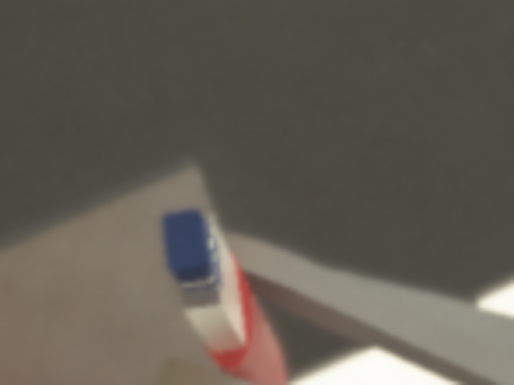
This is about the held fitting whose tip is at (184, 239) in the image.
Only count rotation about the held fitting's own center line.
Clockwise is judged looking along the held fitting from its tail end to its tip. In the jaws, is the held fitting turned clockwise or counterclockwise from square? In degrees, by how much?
28° clockwise

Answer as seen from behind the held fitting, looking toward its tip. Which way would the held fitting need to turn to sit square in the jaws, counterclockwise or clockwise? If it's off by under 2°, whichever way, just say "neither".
counterclockwise
